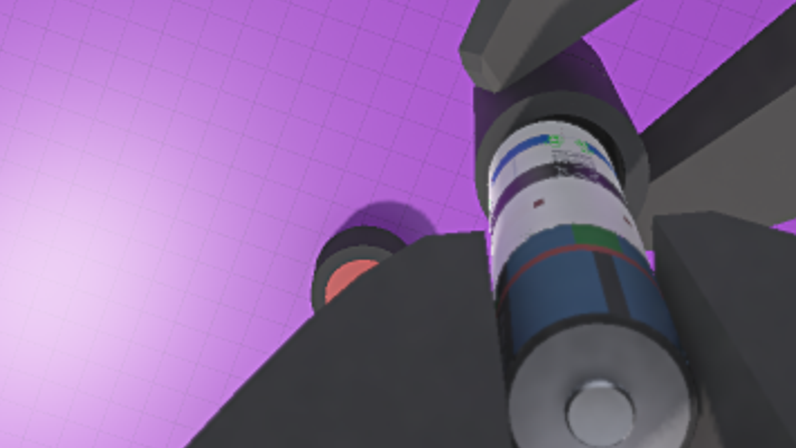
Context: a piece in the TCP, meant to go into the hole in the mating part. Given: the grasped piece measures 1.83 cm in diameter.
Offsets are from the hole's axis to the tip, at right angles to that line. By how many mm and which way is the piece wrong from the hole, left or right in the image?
1.7 mm left
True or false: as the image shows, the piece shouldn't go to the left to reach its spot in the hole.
True
